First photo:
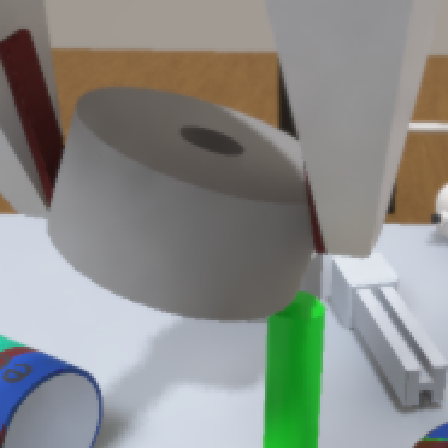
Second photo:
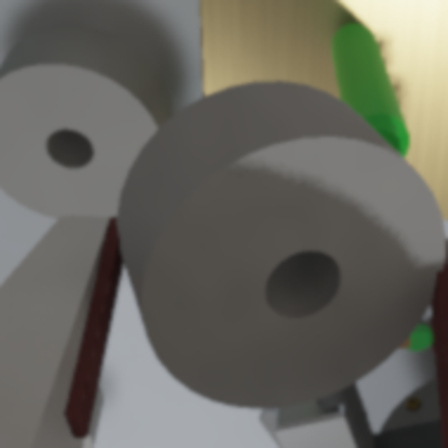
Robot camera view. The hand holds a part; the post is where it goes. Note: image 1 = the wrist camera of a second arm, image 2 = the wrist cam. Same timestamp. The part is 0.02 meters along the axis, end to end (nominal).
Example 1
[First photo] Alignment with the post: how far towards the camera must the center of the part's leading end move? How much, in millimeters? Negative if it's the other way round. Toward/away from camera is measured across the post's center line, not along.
-0.1
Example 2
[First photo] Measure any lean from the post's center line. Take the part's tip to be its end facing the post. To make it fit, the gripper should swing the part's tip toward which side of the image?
Right
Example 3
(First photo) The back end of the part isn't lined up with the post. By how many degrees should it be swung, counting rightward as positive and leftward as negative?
-16.1°
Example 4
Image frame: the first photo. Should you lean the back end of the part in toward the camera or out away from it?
away
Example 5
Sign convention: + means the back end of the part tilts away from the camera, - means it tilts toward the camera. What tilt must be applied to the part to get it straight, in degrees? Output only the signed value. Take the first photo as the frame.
+7.4
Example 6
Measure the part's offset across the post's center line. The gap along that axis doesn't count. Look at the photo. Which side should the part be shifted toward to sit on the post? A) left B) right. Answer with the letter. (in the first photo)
B
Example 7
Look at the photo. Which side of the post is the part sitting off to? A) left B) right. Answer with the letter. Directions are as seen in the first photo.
A
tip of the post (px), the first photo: (297, 297)
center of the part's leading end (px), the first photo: (176, 250)
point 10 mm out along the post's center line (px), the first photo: (299, 241)
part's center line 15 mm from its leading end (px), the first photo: (202, 169)
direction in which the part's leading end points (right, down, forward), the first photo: [-0.34, 0.87, 0.35]
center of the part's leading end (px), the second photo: (260, 214)
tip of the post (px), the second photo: (380, 147)
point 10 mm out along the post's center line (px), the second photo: (388, 175)
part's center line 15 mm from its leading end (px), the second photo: (291, 265)
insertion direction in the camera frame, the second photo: [-0.08, -0.53, 0.85]
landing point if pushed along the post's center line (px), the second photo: (260, 190)
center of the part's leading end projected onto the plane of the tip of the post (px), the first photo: (176, 295)
